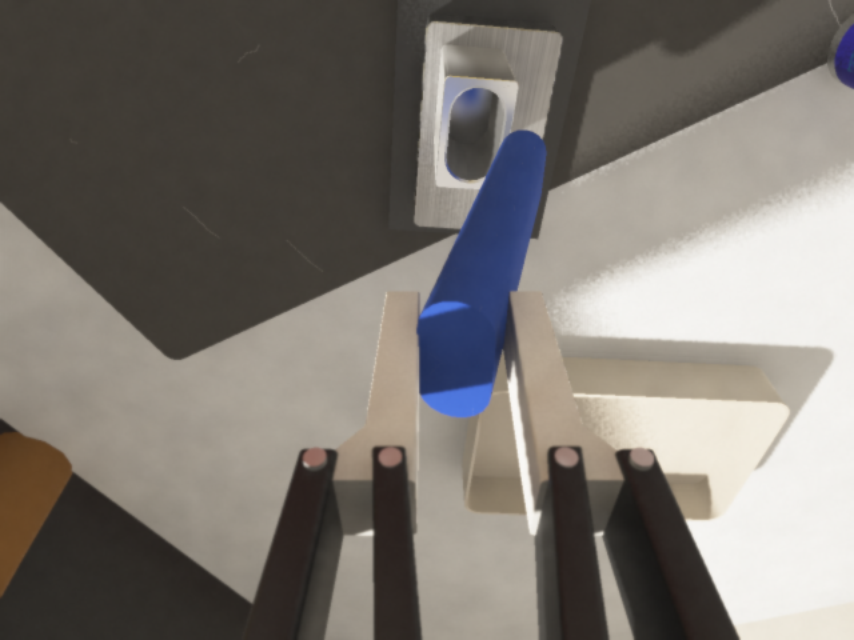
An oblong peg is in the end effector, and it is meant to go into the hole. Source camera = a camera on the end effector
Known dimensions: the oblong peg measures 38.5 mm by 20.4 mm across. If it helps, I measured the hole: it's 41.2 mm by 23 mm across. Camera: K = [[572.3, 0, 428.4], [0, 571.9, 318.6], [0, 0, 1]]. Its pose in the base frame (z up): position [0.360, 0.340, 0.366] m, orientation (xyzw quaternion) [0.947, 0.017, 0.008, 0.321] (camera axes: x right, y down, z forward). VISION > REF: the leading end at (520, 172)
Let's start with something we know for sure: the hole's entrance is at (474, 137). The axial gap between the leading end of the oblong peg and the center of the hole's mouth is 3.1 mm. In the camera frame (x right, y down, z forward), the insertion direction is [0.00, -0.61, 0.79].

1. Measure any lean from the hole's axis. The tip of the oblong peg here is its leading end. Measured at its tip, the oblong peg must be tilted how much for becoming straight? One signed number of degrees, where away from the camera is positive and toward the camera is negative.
-7°
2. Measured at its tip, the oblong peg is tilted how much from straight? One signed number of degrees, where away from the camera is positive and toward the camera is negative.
+7°
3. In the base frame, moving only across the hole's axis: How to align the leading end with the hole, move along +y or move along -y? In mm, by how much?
+y, 14.4 mm
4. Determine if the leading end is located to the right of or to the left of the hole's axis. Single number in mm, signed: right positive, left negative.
15.4
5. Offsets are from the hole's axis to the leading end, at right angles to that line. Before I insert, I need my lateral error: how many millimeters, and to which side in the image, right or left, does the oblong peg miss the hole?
15.4 mm, right
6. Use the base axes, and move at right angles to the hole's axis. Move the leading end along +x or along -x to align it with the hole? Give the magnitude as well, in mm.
-x, 21.7 mm
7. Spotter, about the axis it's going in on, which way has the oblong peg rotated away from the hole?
Counterclockwise
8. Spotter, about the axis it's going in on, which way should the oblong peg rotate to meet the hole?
Clockwise
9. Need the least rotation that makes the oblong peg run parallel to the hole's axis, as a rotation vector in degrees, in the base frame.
[1, 15, 0]
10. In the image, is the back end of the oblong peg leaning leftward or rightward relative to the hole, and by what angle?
Leftward, 13°
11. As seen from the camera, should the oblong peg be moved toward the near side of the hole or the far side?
near
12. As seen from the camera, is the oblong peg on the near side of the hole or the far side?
far
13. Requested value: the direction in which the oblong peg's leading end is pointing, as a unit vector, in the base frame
[0.26, -0.02, -0.97]
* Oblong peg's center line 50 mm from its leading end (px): (504, 220)
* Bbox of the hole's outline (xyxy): [446, 88, 504, 181]
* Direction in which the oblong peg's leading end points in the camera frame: [0.25, -0.56, 0.79]
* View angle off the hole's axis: 20°
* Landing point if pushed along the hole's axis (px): (519, 170)
